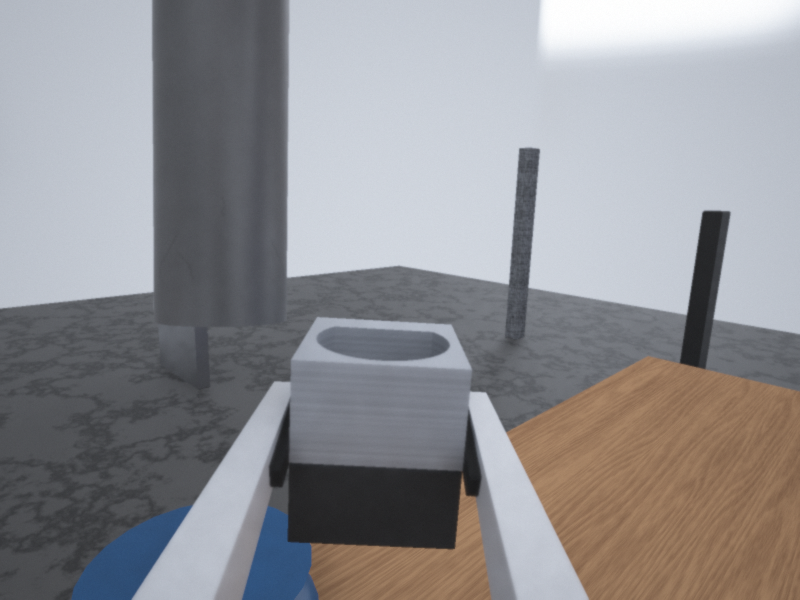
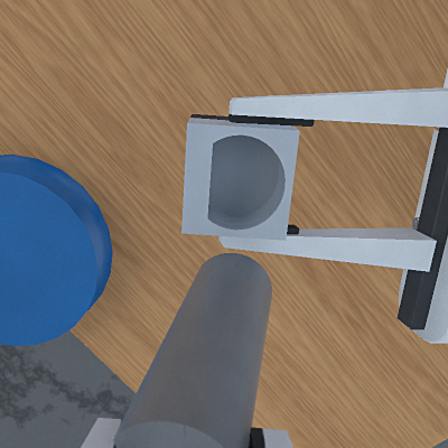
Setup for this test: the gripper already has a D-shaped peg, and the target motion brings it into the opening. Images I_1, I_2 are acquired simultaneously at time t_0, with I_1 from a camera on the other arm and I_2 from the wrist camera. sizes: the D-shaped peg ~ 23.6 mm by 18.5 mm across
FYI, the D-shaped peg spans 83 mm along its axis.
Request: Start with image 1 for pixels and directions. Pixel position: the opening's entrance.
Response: (383, 339)
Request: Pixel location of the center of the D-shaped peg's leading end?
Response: (222, 320)
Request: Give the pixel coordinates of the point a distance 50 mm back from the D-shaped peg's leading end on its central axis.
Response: (223, 48)
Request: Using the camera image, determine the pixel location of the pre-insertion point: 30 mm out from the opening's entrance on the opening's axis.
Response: (392, 180)
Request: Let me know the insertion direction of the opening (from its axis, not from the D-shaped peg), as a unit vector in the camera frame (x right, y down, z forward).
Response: [-0.06, 0.98, 0.20]
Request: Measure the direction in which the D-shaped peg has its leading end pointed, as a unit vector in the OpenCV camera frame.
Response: [-0.02, 1.00, 0.06]
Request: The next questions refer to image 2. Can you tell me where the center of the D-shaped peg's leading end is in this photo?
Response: (232, 291)
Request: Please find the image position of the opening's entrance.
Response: (238, 184)
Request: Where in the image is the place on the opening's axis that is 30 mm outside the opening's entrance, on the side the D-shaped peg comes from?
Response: (243, 208)
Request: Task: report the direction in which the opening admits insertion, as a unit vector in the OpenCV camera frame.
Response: [0.02, -0.41, 0.91]
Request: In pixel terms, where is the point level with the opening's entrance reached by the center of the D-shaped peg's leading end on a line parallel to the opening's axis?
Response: (231, 288)
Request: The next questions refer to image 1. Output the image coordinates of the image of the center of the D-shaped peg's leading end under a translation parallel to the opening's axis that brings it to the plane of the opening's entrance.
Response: (222, 331)
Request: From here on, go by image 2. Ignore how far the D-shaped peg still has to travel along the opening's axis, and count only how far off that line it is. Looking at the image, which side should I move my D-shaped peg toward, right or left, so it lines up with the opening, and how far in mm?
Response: Right, 5.1 mm
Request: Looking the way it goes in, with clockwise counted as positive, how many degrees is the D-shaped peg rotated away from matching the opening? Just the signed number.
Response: -21
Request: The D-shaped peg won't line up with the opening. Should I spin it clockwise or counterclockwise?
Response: Spin it 21° clockwise.
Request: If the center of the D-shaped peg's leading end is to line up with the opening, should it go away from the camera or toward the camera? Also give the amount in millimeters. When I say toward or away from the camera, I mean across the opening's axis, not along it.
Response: Toward, 30.1 mm
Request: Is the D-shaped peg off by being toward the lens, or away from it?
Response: Away from the lens, 30.1 mm.
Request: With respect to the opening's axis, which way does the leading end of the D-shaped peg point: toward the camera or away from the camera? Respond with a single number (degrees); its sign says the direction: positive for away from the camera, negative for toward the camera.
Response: 0
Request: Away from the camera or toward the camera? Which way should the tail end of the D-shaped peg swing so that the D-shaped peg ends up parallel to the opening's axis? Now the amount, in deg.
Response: 0°
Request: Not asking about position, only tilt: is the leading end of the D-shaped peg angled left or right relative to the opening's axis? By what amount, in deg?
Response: Right, 9°
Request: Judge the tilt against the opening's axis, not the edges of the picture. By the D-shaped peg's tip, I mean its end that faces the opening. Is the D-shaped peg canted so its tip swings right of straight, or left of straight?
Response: Right
